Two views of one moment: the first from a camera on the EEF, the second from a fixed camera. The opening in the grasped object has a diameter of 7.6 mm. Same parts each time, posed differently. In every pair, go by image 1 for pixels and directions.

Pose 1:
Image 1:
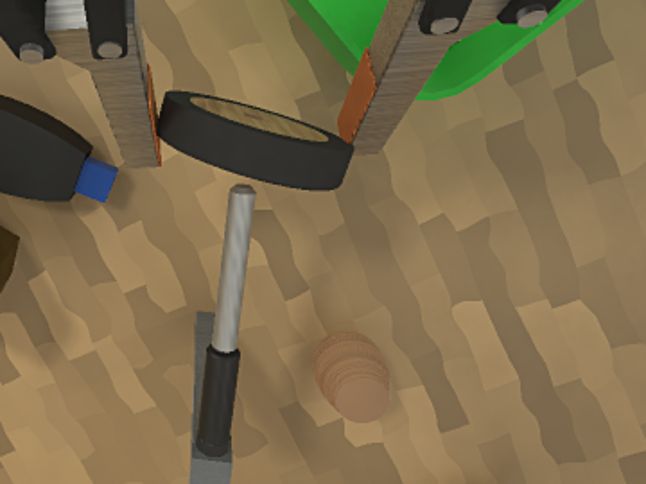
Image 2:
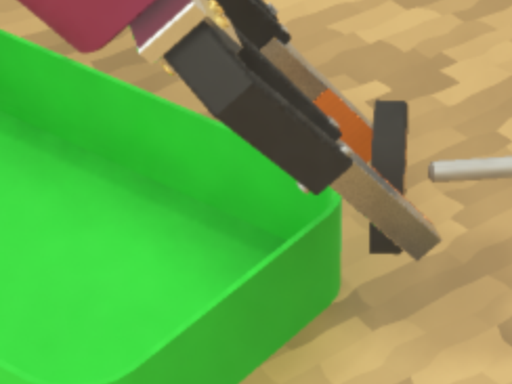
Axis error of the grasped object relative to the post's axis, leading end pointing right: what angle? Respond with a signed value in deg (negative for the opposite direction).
-11
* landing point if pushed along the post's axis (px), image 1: (242, 184)

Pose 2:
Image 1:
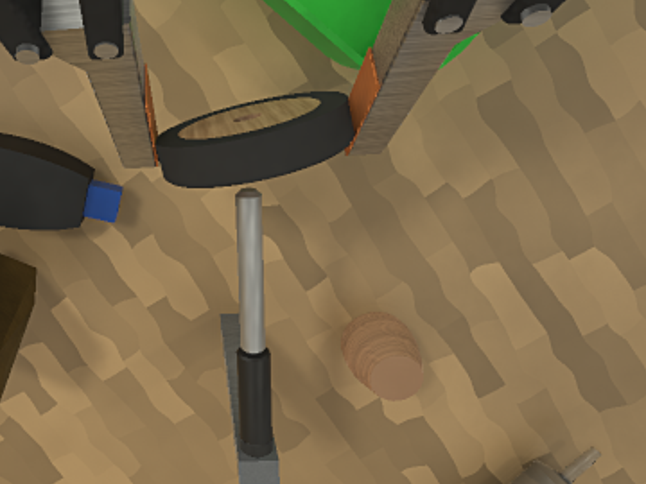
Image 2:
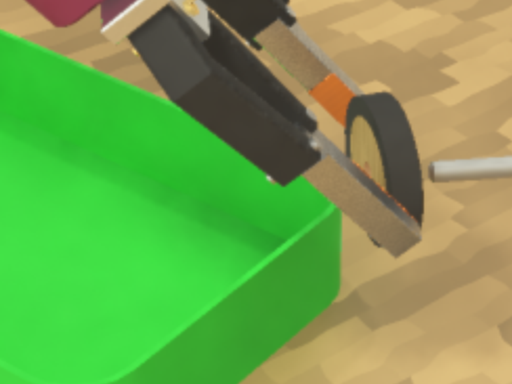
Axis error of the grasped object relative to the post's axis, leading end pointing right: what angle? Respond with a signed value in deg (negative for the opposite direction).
10
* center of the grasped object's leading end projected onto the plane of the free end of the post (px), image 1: (256, 190)

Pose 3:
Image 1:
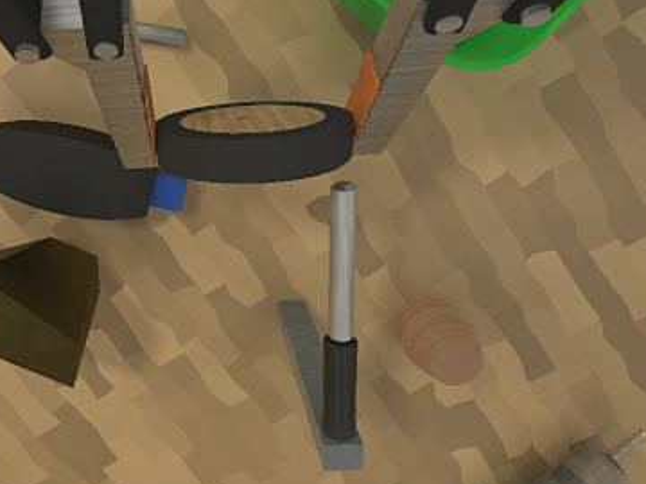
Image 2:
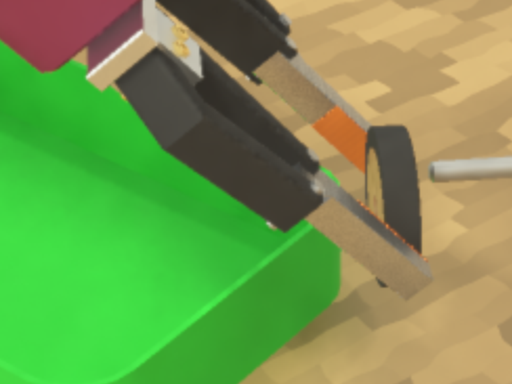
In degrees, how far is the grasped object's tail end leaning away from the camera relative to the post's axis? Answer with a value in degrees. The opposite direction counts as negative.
0
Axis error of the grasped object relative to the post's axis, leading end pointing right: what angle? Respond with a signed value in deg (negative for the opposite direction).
0
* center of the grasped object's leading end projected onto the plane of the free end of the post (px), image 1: (253, 195)

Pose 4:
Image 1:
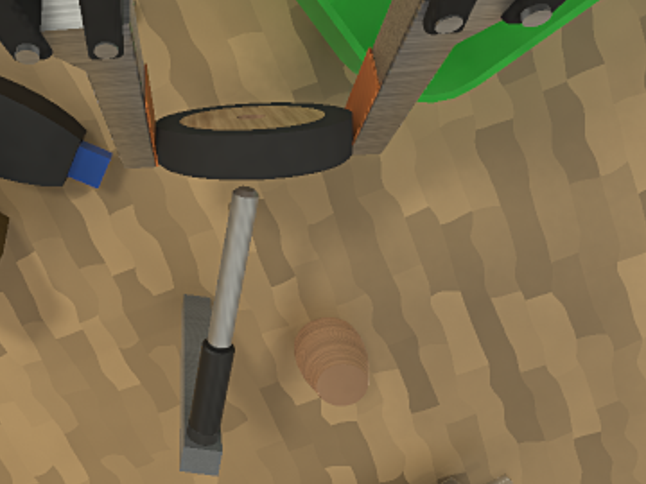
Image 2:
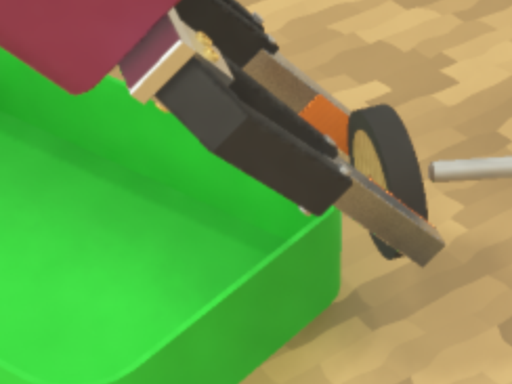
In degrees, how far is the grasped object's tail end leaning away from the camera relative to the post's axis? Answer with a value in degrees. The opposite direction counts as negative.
2
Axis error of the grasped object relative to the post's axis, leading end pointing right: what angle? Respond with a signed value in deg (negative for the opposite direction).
11
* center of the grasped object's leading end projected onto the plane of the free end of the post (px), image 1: (246, 186)
